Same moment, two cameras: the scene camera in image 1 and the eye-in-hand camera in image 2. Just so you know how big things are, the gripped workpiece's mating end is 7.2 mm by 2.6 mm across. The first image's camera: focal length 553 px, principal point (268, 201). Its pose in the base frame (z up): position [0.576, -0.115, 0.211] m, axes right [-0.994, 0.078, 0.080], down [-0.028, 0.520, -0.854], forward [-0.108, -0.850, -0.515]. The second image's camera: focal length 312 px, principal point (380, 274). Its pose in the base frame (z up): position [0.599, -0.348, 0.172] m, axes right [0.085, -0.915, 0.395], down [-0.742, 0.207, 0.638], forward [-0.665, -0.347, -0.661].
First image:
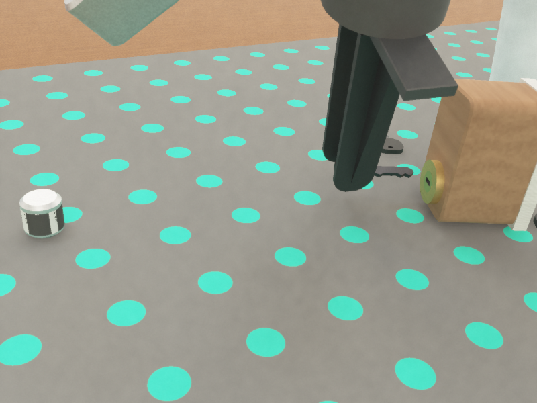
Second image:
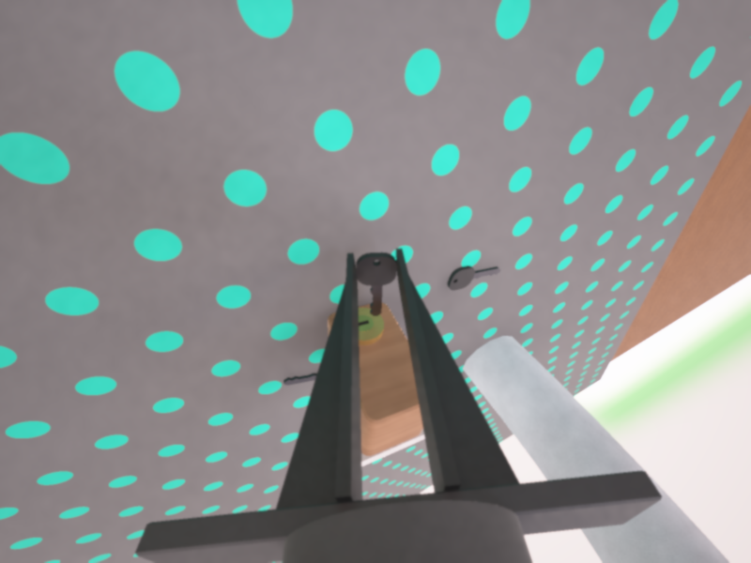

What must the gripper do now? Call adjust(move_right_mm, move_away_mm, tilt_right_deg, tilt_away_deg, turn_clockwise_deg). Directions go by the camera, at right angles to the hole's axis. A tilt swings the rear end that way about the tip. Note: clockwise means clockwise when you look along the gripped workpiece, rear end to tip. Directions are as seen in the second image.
adjust(-7.0, -1.1, 4, 4, -19)
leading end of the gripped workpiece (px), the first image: (412, 172)
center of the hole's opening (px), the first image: (427, 181)
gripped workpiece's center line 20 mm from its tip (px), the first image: (381, 171)
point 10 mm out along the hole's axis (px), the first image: (411, 180)
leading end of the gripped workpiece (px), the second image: (375, 314)
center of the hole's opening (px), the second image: (363, 323)
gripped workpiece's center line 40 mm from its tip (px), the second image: (376, 268)
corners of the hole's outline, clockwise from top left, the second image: (356, 322), (367, 320), (369, 323), (358, 326)
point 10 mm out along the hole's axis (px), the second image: (364, 312)
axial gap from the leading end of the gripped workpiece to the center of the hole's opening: 8.1 mm
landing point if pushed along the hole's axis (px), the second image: (374, 323)
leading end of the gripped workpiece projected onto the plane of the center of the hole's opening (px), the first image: (425, 173)
